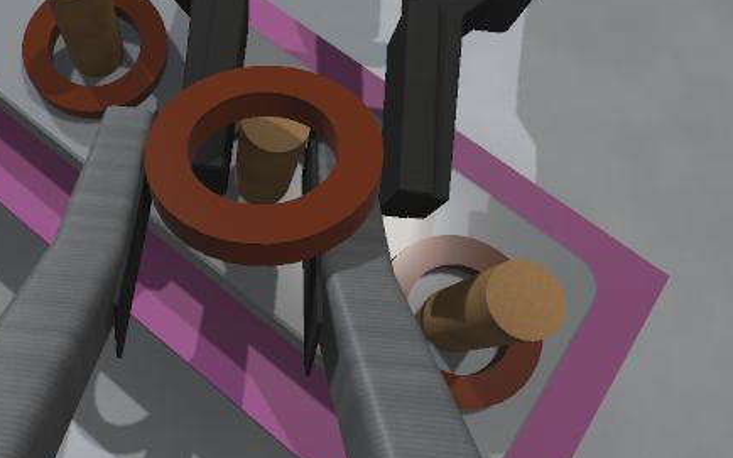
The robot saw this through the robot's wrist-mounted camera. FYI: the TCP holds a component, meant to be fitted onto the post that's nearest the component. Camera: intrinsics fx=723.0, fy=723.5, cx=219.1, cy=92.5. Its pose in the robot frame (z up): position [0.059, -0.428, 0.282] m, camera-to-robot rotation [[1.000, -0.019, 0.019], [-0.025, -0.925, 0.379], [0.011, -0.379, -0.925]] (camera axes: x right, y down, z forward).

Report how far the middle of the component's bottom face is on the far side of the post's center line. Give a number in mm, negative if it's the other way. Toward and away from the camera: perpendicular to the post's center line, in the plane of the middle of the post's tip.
-15

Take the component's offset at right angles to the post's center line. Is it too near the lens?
Yes

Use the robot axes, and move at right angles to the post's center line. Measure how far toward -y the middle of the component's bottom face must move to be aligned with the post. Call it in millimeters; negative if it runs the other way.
-15

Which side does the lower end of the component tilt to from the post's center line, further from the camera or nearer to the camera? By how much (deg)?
23° nearer

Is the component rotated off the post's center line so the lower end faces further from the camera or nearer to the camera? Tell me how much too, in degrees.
23° nearer

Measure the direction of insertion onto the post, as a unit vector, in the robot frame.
[0.00, 0.00, -1.00]

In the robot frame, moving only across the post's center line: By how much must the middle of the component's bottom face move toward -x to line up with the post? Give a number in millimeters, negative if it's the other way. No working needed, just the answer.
-4

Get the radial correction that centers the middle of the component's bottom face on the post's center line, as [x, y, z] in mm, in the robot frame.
[4.3, 14.7, 0.0]

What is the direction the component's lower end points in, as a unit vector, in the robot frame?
[0.08, -0.41, -0.91]
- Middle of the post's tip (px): (276,117)
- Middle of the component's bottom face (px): (263,168)
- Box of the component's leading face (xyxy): [150, 90, 379, 267]
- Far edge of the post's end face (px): (284,85)
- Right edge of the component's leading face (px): (380,183)
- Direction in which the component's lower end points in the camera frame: [0.08, 0.73, 0.68]
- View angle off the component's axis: 41°
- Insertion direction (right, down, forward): [-0.01, 0.38, 0.93]
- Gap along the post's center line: 17 mm
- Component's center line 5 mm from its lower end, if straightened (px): (265,159)
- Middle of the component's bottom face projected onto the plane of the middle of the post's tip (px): (257,195)
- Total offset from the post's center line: 15 mm
